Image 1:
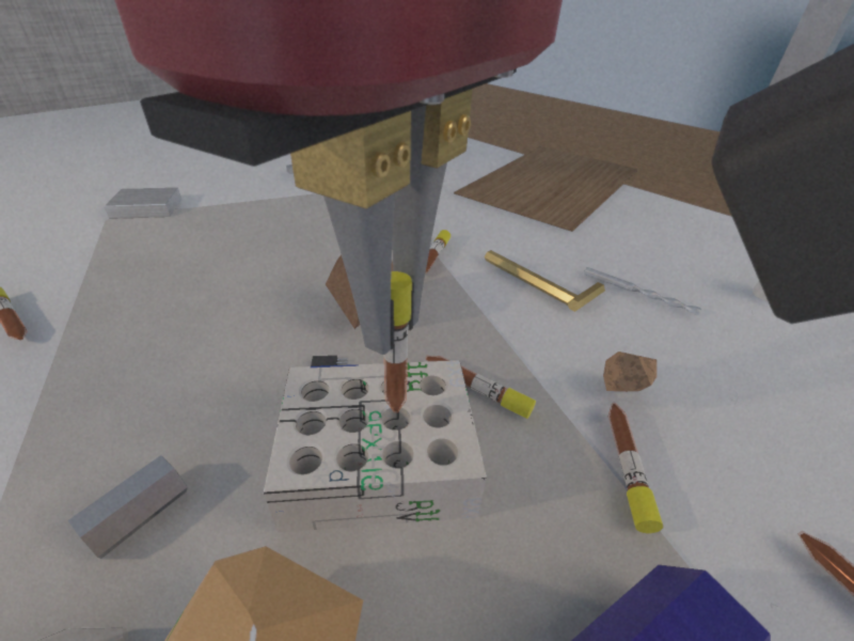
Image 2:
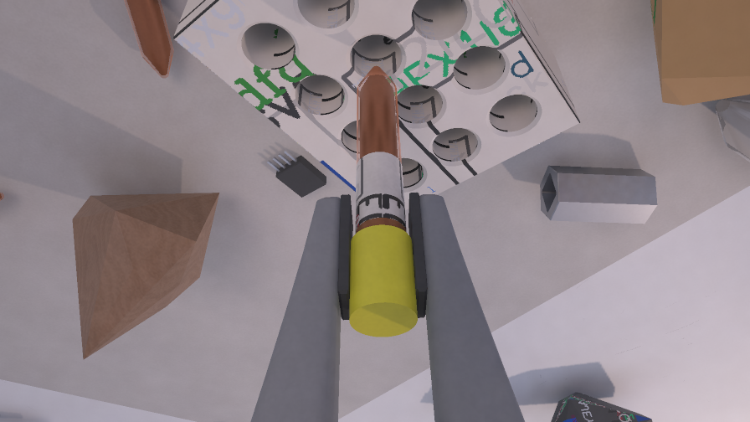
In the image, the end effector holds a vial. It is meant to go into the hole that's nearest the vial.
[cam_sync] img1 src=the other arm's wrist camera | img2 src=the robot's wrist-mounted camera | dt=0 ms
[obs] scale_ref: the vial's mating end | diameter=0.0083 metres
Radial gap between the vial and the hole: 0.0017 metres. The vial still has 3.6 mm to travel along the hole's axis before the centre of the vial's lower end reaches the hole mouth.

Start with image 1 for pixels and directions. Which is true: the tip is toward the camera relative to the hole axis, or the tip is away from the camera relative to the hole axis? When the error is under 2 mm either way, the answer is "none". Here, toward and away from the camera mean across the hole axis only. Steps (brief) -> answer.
Image 1: tip at (395, 411), hole at (396, 416)
Image 2: tip at (376, 69), hole at (376, 60)
Let g be the gap along the axis, d the offset away from image 1's camera, and s the offset to the right in image 1
s ≈ 0.0 mm
In image 1 it looks 2.2 mm out along the axis: 0.62 g + 0.78 d = 2.2
In image 2 it looks 0.0 mm across the axis (right is positive): -0.83 d - 0.56 s = 0.0
Solving: g = 3.5 mm, d = 0.0 mm
Answer: none
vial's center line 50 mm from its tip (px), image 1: (395, 310)
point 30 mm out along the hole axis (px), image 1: (395, 363)
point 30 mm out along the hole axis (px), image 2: (378, 153)
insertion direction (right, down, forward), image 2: [-0.02, -0.76, 0.65]
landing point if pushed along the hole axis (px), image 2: (376, 60)
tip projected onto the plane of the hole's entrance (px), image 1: (396, 416)
